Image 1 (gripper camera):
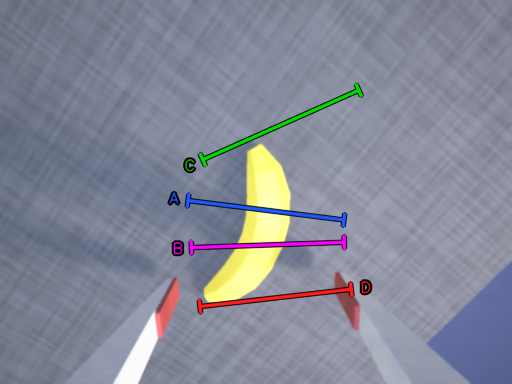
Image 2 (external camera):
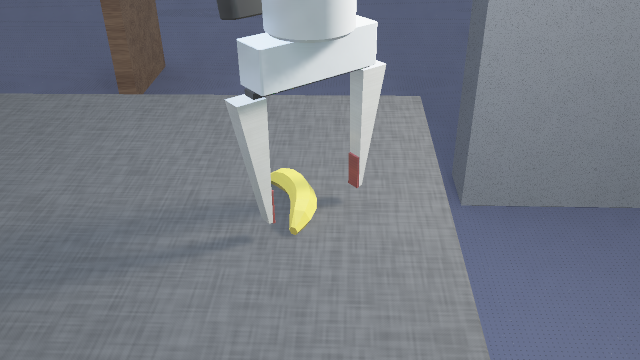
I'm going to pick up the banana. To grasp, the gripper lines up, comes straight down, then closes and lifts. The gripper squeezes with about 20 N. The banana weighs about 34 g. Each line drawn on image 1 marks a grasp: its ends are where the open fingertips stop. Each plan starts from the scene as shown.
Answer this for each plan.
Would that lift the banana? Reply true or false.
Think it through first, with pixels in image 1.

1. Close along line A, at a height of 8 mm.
Open fingertips: [188, 200] and [343, 219]
Way in: clear.
The fingers overlap it by 15 mm from their tips.
Width at the pads: 26 mm
Once gripped, the pads press on it head-on.
Weight: about 34 g
Center of mass: [254, 236], 16 mm horizontally from the middle of where it's gripped
The pads can hold that.
Answer: true

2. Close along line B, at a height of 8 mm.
Open fingertips: [191, 247] and [344, 242]
Way in: clear.
The fingers overlap it by 15 mm from their tips.
Width at the pads: 30 mm
Once gripped, the pads press on it about 5° from head-on.
Weight: about 34 g
Center of mass: [254, 236], 7 mm horizontally from the middle of where it's gripped
The pads can hold that.
Answer: true
